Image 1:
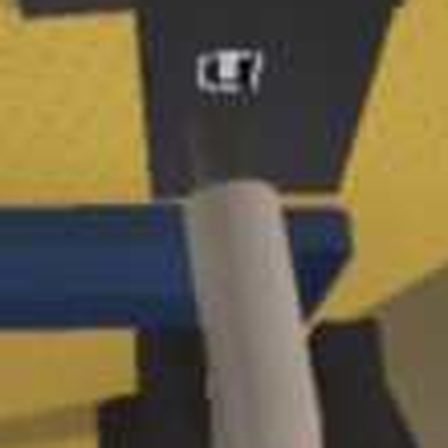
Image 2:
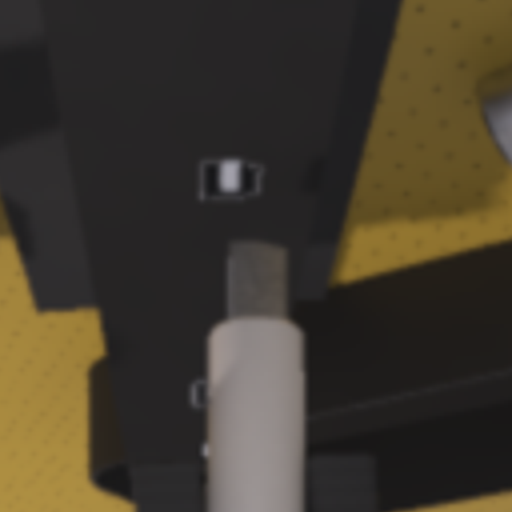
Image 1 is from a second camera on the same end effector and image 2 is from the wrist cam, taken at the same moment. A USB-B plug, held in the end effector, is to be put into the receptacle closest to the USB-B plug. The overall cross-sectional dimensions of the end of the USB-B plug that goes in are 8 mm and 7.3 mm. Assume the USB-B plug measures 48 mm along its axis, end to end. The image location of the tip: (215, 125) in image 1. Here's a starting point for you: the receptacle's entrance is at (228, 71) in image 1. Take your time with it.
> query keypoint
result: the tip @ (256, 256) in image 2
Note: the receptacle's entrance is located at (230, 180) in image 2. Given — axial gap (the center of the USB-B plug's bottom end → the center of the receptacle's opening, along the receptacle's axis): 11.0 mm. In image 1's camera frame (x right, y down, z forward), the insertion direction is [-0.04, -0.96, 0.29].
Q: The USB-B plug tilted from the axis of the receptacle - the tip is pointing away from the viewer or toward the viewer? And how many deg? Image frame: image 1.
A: away, 2°
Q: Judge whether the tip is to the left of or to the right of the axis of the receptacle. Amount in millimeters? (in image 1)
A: left, 2.5 mm
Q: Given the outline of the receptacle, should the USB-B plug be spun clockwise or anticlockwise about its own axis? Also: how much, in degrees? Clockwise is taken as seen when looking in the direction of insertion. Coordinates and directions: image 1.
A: Can't tell exactly from this view: probably between 24° clockwise and 4° anticlockwise. I'd look again from closer, or from another side.
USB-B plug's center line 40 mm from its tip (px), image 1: (265, 411)
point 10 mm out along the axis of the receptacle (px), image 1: (234, 130)
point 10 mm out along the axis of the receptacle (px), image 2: (236, 239)
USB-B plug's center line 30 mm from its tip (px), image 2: (255, 468)
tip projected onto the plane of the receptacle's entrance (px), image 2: (248, 191)
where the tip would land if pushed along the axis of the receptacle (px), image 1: (210, 60)
